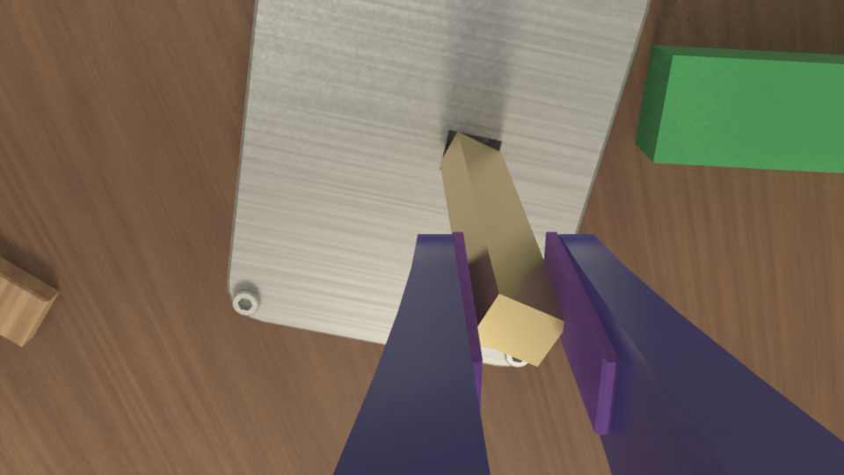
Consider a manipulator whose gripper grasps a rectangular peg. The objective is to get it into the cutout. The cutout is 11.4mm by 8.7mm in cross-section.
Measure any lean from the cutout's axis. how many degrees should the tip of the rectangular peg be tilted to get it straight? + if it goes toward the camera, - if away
-6°

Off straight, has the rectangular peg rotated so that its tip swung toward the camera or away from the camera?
Toward the camera

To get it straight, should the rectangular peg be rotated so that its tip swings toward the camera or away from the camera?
Away from the camera

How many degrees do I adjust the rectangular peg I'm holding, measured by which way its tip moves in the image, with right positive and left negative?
3°

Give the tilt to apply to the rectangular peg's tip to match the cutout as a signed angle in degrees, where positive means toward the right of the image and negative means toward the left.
+3°

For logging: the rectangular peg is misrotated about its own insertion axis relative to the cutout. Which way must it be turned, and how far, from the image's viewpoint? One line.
counterclockwise 16 degrees

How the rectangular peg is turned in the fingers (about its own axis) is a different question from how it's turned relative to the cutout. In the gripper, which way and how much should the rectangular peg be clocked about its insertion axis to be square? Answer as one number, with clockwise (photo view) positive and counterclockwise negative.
-27°

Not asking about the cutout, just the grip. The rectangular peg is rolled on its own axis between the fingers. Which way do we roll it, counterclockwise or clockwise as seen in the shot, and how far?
Counterclockwise, 27°

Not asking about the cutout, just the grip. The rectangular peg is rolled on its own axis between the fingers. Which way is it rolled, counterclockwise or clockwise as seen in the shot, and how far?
Clockwise, 27°
